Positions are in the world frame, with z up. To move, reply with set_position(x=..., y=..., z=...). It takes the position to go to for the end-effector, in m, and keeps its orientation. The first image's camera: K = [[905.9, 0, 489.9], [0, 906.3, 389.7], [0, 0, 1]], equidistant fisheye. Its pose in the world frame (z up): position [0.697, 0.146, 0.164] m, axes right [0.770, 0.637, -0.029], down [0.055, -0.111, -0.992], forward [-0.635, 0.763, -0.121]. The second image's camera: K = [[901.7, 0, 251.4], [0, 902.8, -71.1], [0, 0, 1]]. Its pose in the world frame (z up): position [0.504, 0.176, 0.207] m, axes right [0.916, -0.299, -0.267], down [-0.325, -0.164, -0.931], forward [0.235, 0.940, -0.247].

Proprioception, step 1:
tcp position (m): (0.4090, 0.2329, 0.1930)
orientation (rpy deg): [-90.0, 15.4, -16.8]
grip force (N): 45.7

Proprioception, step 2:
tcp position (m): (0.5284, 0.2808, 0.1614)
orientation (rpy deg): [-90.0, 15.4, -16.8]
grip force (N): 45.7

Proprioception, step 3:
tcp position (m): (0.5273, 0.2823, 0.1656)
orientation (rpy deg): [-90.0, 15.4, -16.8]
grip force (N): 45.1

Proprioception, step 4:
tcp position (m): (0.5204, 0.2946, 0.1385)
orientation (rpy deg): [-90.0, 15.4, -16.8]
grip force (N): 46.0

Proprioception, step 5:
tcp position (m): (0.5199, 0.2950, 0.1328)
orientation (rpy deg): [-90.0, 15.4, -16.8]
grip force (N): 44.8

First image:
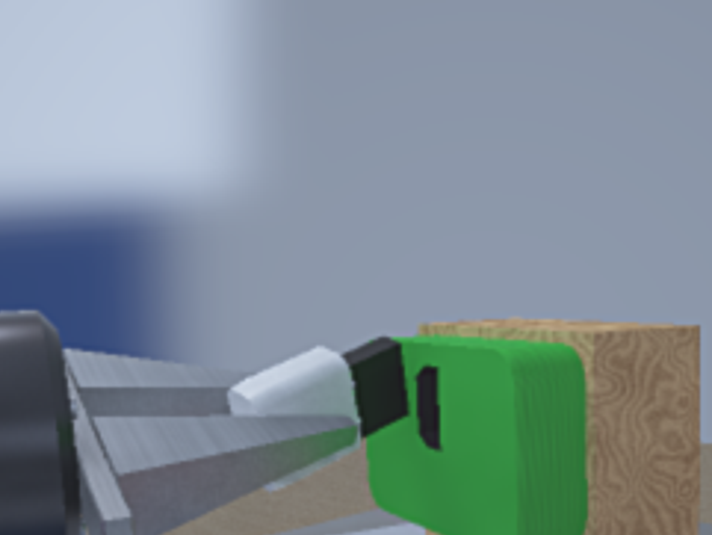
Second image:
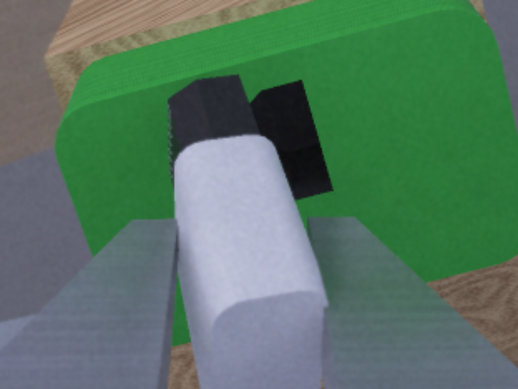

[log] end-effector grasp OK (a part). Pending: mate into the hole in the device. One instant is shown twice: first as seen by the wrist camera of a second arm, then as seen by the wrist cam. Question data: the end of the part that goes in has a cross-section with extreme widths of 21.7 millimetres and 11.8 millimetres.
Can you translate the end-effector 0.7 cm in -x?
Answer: set_position(x=0.5129, y=0.2950, z=0.1328)

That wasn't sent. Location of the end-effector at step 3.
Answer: (0.5273, 0.2823, 0.1656)
